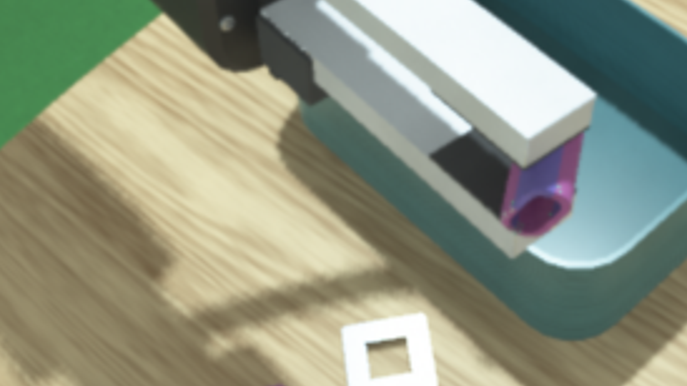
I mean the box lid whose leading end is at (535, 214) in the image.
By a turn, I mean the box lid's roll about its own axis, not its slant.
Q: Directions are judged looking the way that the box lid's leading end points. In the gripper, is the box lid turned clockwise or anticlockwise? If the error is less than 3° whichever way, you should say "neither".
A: anticlockwise
